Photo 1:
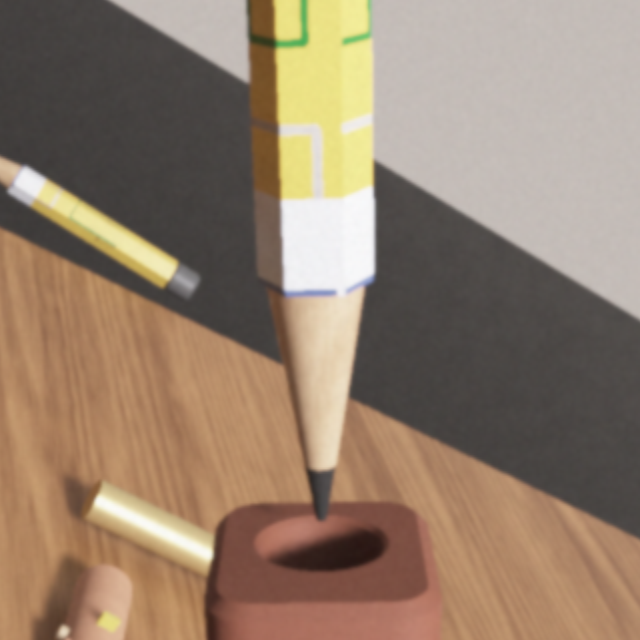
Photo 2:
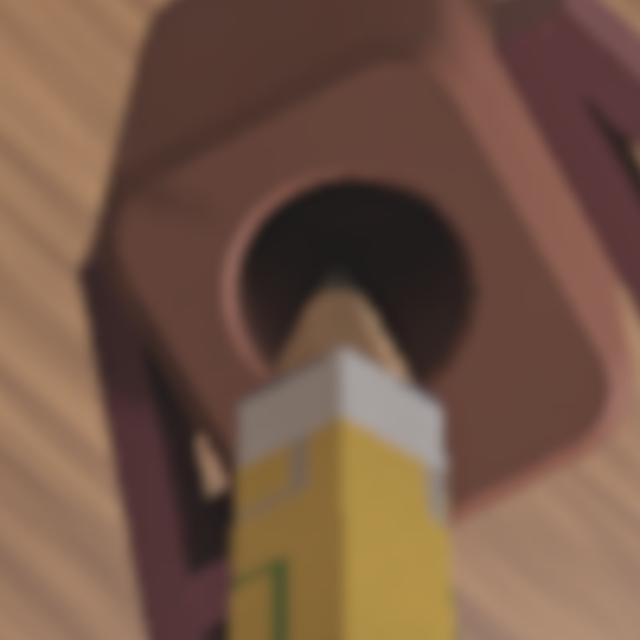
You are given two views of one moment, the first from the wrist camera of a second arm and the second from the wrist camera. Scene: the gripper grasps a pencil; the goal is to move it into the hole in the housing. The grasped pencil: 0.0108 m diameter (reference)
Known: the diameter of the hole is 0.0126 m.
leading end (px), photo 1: [321, 519]
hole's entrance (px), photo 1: [321, 542]
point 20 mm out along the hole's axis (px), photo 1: [319, 351]
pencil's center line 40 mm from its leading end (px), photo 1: [311, 117]
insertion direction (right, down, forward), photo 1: [0.01, 0.93, 0.36]
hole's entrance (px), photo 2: [351, 293]
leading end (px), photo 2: [337, 279]
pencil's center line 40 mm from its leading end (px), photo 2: [340, 580]
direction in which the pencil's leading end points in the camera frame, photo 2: [-0.01, -0.31, 0.95]
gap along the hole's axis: 1.9 mm
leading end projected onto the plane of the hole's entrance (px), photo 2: [337, 269]
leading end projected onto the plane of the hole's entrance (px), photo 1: [321, 536]
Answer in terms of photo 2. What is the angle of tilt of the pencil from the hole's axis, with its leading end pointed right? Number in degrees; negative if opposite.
-1
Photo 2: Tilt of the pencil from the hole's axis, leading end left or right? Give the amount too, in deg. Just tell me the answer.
left, 1°
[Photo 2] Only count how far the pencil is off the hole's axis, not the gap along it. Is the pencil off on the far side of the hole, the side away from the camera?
No
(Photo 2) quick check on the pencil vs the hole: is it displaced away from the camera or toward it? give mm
toward the camera, 1.3 mm
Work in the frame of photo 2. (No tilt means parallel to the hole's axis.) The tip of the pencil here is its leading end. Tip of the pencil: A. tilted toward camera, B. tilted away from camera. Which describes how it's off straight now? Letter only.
A
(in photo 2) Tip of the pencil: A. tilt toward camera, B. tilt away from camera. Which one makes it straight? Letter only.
B
